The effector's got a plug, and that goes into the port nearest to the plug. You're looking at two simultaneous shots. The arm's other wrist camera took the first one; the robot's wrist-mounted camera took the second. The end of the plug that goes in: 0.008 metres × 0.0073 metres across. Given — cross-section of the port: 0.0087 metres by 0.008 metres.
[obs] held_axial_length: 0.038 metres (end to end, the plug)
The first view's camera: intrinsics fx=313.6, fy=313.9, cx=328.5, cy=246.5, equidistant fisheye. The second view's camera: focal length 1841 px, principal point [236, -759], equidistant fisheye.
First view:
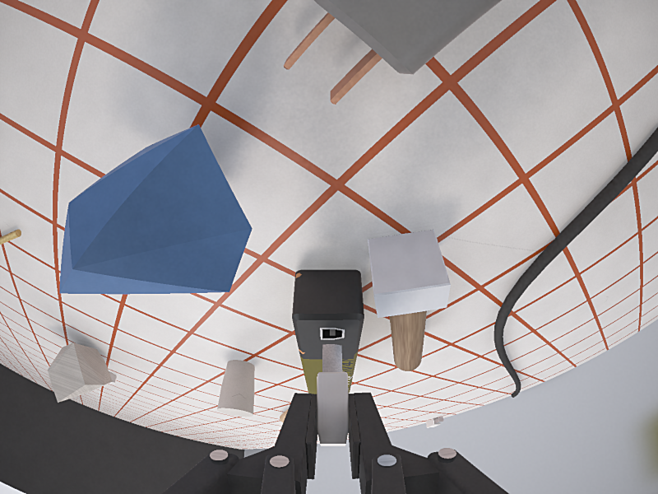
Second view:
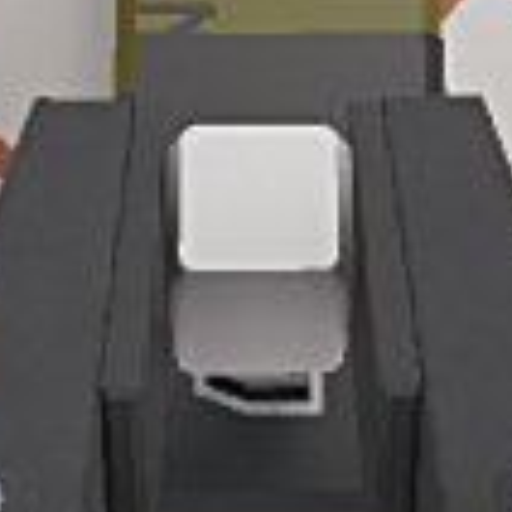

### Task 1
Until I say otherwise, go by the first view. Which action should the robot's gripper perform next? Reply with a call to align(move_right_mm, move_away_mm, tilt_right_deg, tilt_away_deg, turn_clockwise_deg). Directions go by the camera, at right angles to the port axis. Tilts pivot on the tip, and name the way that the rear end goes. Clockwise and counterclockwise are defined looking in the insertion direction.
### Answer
align(0.1, 0.1, 0, 0, 1)
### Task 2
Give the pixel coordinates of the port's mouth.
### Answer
[332, 333]
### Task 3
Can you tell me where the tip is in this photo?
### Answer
[332, 347]
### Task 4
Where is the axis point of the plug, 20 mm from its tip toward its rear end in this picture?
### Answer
[332, 396]
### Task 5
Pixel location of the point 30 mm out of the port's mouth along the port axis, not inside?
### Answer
[333, 406]
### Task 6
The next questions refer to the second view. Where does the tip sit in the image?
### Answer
[259, 334]
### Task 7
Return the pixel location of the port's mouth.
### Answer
[258, 350]
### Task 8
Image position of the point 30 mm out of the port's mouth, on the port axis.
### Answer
[258, 258]
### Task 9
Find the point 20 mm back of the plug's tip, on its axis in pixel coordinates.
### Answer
[259, 273]
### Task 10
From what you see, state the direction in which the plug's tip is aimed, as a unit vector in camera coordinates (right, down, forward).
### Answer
[0.01, 0.72, 0.69]
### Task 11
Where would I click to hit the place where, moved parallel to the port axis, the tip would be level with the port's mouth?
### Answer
[260, 350]
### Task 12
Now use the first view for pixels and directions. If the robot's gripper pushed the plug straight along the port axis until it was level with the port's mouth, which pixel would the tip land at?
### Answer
[332, 333]
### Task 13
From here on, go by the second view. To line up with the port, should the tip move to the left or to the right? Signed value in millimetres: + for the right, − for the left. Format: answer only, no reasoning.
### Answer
-0.1
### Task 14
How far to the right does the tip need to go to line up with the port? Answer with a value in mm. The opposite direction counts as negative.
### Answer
-0.1
